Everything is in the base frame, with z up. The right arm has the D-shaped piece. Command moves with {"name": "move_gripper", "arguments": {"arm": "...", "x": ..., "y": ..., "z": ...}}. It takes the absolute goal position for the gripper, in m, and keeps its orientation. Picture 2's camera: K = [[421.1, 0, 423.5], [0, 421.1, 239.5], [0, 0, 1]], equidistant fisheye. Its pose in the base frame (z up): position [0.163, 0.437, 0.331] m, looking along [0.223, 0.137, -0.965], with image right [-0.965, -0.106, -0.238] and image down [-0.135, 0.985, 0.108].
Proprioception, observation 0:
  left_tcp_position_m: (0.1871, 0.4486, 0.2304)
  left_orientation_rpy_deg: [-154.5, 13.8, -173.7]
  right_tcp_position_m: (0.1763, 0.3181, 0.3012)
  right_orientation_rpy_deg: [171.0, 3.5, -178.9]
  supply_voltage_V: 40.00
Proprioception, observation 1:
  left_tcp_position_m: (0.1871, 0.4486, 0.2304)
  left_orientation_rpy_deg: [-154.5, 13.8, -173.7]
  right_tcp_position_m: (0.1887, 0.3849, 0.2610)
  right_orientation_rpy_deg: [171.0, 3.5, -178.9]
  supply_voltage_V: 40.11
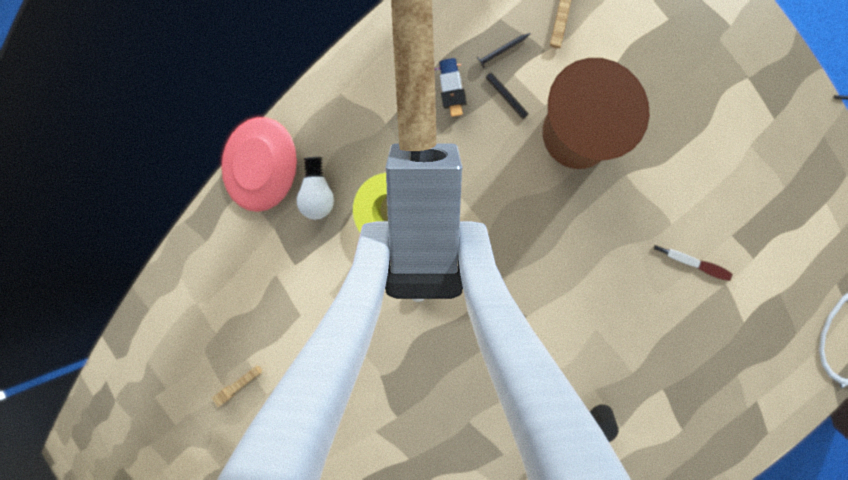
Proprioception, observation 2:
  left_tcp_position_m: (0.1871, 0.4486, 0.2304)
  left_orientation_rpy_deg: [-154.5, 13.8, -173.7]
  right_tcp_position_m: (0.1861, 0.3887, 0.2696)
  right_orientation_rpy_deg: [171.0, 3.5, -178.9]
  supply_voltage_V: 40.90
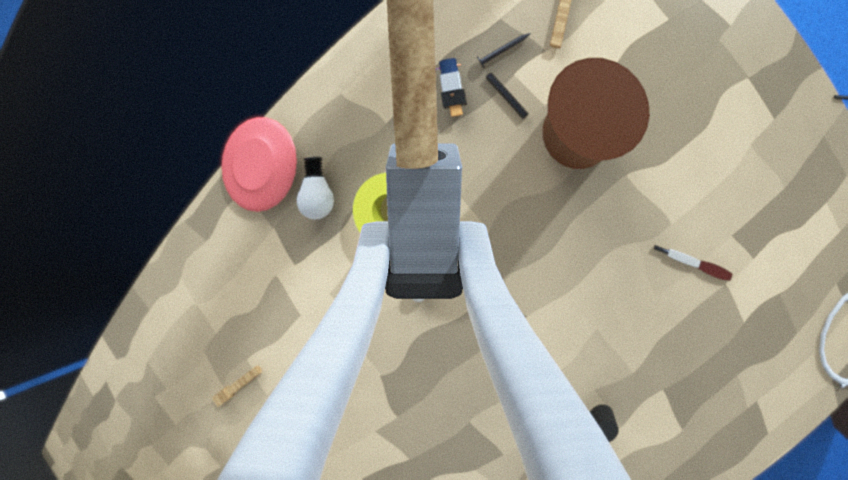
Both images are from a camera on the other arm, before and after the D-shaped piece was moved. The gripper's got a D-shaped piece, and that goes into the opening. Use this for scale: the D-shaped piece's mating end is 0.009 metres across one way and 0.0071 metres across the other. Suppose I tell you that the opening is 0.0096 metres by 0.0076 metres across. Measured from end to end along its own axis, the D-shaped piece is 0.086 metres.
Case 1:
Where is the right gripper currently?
(0.1861, 0.3887, 0.2696)
